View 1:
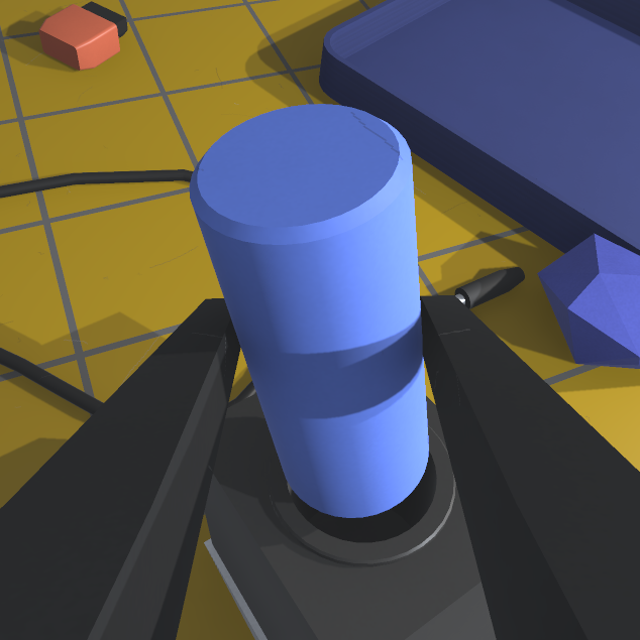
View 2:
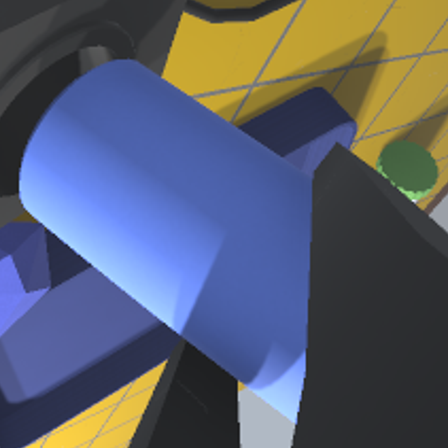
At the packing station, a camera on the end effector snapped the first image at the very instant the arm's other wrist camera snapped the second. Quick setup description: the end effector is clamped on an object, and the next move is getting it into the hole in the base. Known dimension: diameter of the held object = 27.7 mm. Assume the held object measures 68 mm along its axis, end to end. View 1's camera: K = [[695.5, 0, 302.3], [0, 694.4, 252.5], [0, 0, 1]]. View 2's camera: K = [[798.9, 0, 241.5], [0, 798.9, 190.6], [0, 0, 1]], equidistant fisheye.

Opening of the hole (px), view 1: (360, 471)
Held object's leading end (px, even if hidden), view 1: (354, 450)
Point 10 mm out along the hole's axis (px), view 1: (361, 439)
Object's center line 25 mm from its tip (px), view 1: (338, 370)
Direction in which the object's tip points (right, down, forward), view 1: [0.15, 0.72, 0.68]
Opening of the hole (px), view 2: (52, 124)
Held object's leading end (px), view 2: (82, 136)
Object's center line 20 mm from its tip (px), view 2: (182, 210)
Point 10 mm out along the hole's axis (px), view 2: (97, 165)
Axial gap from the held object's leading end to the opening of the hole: 4.6 mm
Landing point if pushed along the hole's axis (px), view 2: (62, 117)
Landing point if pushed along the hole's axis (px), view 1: (354, 464)

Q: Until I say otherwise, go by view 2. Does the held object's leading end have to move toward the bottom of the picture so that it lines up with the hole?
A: Yes

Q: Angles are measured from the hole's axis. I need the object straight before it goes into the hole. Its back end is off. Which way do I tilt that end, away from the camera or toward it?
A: Away from the camera.

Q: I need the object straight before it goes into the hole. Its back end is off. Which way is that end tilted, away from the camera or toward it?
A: Toward the camera.

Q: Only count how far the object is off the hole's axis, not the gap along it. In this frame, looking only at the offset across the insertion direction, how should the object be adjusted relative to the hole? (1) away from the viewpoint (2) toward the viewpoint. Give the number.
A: 2

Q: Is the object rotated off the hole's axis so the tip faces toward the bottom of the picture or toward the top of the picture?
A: Down

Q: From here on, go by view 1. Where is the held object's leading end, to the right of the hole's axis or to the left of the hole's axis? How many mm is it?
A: 1.3 mm left

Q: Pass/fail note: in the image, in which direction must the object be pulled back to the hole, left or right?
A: Right
